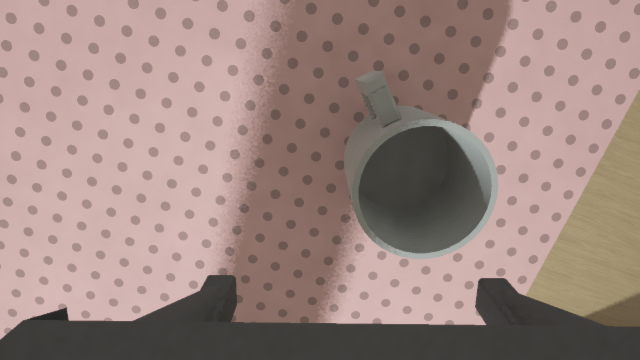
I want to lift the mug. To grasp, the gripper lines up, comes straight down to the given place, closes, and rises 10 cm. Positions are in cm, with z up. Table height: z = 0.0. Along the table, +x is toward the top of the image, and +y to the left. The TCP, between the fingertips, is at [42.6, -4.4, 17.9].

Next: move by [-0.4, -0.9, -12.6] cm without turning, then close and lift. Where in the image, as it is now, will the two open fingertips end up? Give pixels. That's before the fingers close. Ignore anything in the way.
[292, 190] and [414, 191]

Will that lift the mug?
Yes.

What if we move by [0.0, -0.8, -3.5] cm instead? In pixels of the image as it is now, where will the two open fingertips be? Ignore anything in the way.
[275, 244] and [464, 246]

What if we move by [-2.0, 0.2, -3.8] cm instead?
[251, 286] and [431, 288]
